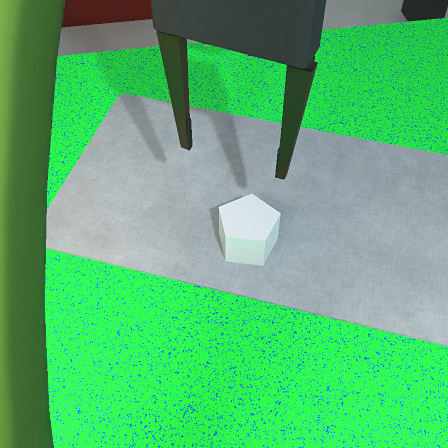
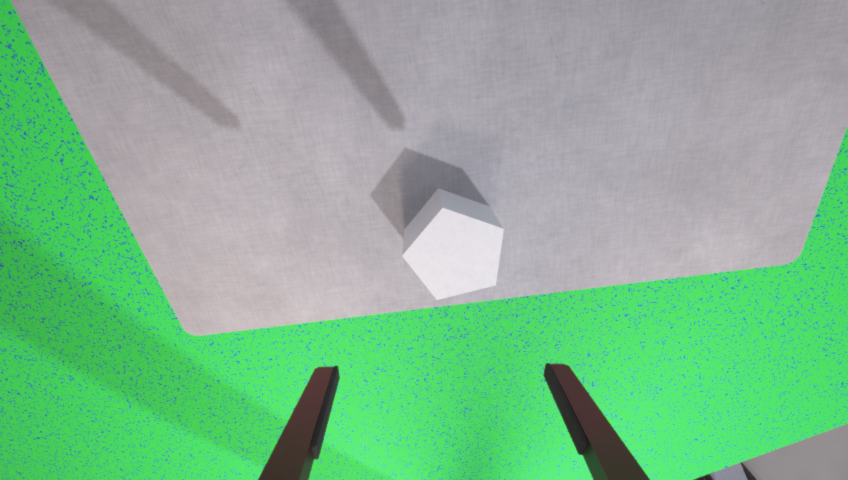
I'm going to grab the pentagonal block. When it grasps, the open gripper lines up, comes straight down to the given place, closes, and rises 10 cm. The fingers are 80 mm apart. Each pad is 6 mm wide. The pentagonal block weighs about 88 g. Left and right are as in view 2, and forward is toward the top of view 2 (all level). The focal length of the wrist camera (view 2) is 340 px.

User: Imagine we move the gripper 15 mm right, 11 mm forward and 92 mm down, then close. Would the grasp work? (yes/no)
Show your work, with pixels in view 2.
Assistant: Open fingertips: (391, 245) and (519, 244)
Their height above the table: 27 mm
Way in: clear.
The fingers overlap it by 13 mm from their tips.
Width at the pads: 57 mm
Once gripped, the pads press on it head-on.
Weight: about 88 g
Center of mass: (452, 243), 3 mm horizontally from the middle of where it's gripped
The pads can hold that.
Answer: yes
